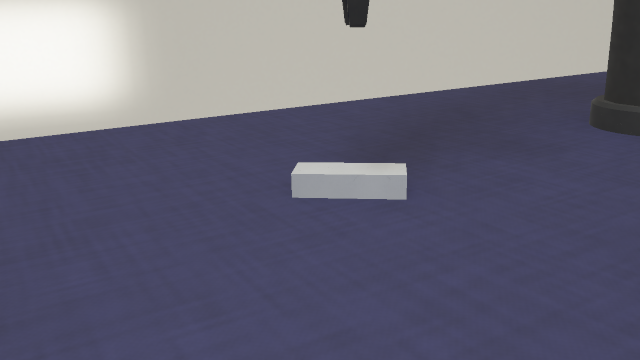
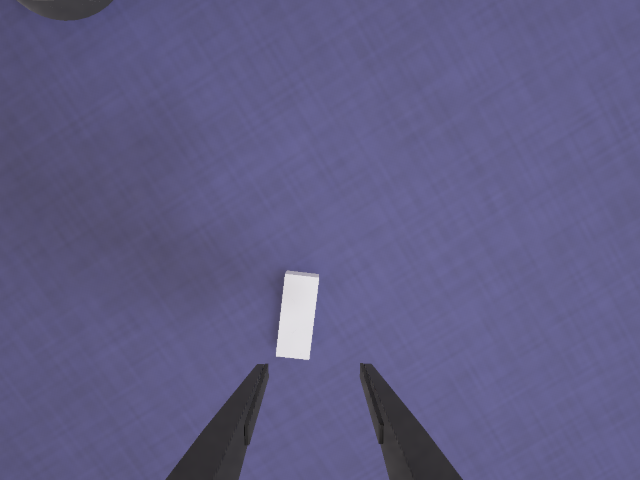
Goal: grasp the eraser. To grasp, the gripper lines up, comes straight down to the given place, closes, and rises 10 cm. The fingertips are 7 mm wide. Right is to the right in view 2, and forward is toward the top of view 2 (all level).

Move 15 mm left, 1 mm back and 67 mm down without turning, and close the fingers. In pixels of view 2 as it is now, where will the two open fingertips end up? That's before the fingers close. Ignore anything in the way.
(262, 317) and (321, 317)

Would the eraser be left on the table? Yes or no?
Yes

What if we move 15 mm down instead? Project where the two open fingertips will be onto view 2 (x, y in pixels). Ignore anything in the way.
(273, 354) and (354, 353)

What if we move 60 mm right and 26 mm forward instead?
(409, 310) and (499, 310)

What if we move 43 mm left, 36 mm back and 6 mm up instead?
(163, 461) and (258, 460)

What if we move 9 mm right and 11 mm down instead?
(292, 358) and (375, 357)
